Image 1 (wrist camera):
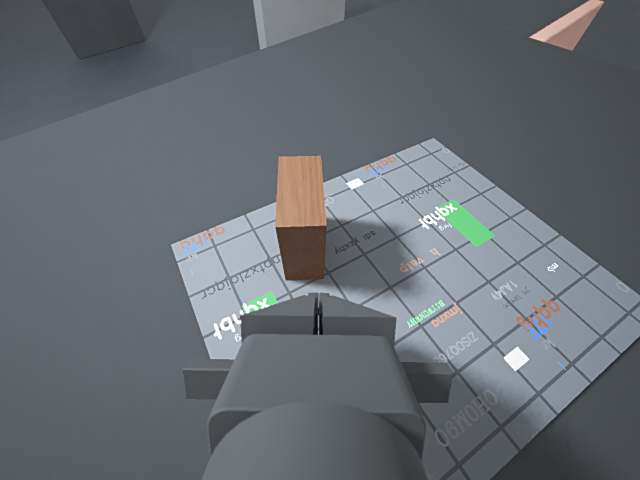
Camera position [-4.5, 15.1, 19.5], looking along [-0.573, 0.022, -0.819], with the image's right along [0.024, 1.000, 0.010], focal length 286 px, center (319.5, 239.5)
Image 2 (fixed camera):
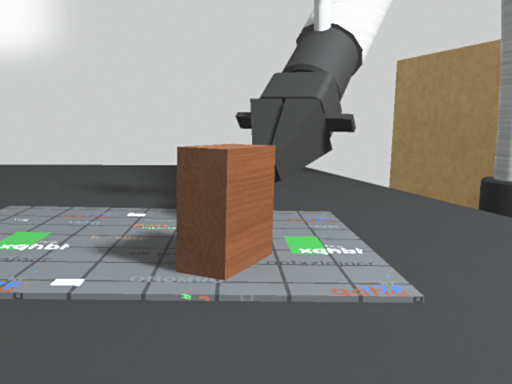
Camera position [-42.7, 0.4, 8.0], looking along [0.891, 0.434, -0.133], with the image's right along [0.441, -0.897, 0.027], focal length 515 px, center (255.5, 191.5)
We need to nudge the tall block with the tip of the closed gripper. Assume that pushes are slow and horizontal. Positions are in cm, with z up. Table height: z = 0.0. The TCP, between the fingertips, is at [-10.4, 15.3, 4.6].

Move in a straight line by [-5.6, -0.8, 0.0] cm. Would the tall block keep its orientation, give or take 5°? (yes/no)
yes
